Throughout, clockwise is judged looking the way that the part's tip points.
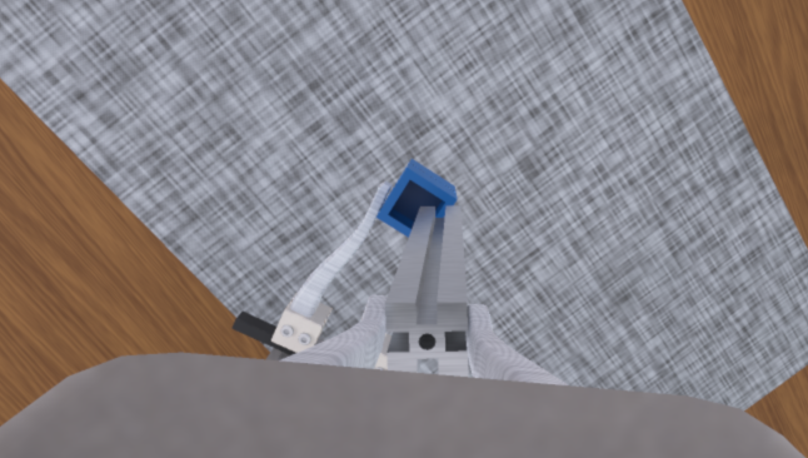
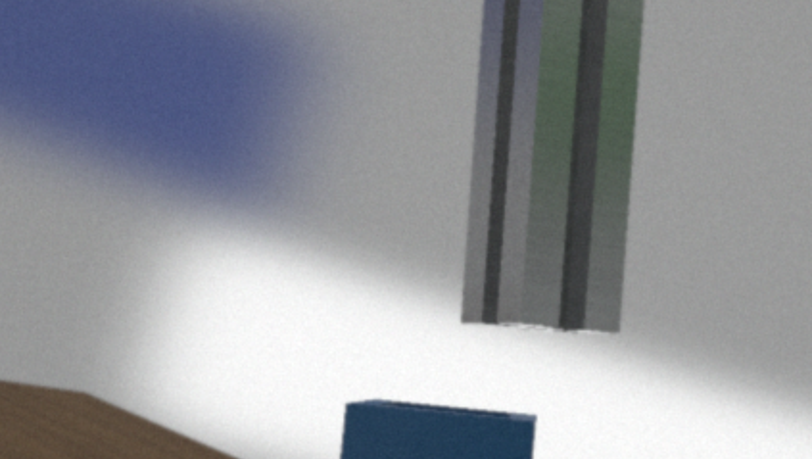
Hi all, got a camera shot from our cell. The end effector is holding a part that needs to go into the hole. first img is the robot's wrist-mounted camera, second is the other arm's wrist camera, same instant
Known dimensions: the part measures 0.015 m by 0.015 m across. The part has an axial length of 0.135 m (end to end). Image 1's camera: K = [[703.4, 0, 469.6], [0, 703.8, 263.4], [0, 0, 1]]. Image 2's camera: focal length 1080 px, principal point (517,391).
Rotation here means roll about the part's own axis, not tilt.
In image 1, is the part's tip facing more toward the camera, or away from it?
Away
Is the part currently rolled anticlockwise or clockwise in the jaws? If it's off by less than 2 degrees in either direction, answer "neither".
Anticlockwise
